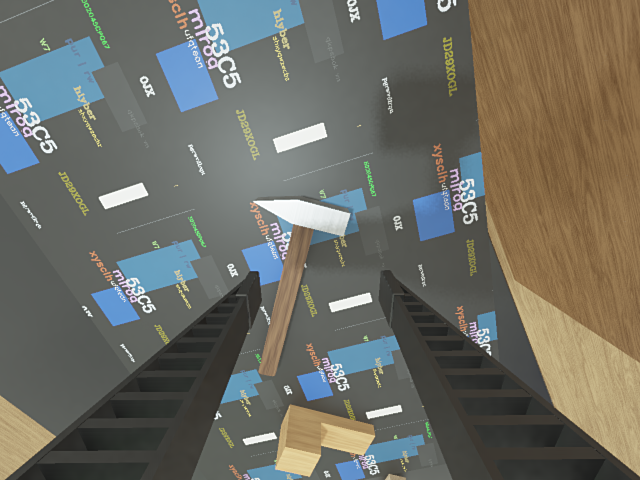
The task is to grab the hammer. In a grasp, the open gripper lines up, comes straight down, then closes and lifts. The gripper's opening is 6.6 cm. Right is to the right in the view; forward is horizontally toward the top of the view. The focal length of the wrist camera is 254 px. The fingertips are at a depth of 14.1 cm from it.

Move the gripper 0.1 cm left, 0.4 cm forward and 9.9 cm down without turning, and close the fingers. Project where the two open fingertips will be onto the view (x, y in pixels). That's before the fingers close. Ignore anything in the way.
[282, 228] and [353, 227]

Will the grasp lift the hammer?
Yes
